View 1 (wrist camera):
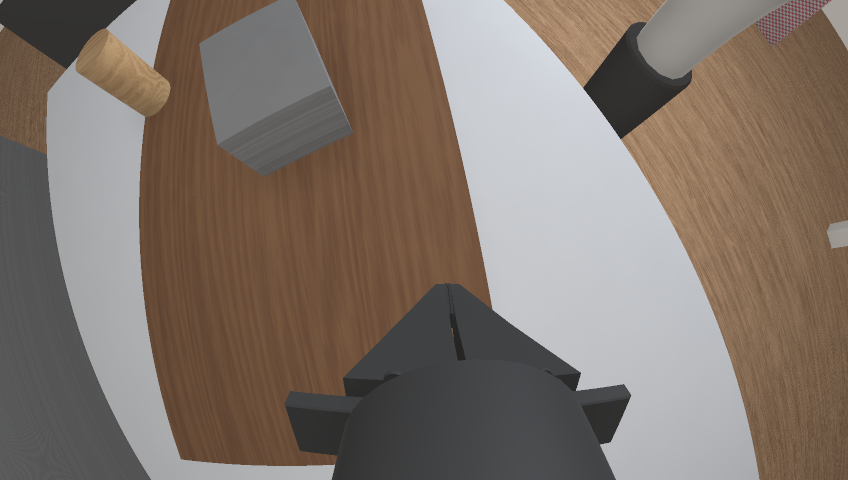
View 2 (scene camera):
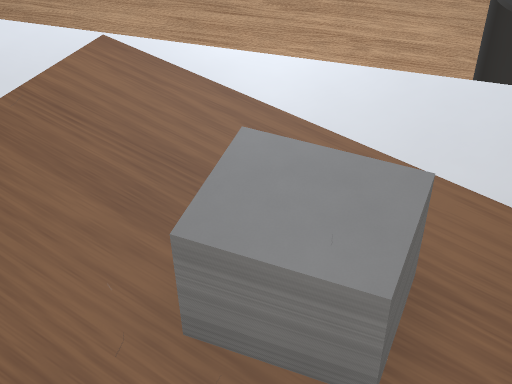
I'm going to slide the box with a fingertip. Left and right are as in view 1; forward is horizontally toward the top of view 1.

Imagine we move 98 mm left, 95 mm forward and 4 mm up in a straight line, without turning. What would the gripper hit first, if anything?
Nothing
